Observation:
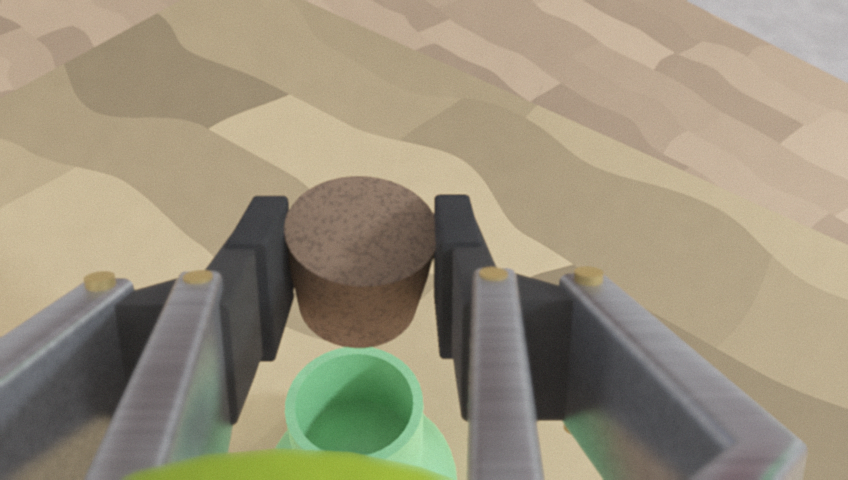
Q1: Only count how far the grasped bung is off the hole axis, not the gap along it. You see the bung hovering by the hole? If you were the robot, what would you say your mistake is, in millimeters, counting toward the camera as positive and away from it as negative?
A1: -4.5 mm
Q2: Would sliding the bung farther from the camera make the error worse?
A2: Yes
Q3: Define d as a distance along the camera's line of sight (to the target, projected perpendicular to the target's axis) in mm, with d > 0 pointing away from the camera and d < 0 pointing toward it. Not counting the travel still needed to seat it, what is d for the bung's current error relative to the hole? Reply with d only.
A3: 4.5
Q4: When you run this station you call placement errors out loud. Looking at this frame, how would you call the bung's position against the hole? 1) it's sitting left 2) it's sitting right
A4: 2
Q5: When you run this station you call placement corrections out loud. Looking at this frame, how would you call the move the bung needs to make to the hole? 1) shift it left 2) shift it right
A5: 1
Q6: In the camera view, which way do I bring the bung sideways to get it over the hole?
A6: To the left
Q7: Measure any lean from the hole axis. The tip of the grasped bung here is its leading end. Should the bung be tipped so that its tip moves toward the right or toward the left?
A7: Its tip should move toward the right.
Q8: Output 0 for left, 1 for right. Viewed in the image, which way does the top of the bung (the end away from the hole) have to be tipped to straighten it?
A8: 0
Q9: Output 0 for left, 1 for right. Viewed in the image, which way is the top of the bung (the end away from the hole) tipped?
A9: 1
